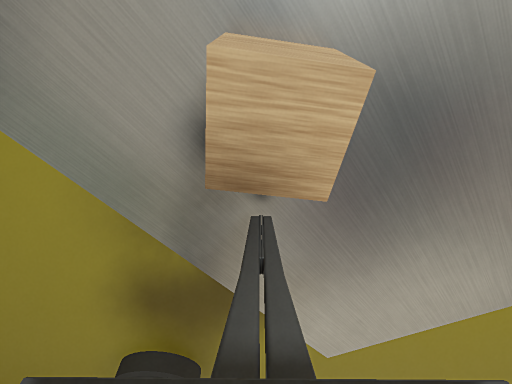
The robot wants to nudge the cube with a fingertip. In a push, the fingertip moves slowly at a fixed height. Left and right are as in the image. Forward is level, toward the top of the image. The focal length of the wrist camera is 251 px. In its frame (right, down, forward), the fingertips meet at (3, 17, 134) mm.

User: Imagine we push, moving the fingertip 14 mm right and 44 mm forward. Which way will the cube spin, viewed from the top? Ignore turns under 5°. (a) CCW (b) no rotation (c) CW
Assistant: a

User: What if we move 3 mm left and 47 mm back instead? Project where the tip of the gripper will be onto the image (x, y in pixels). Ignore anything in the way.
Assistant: (256, 276)
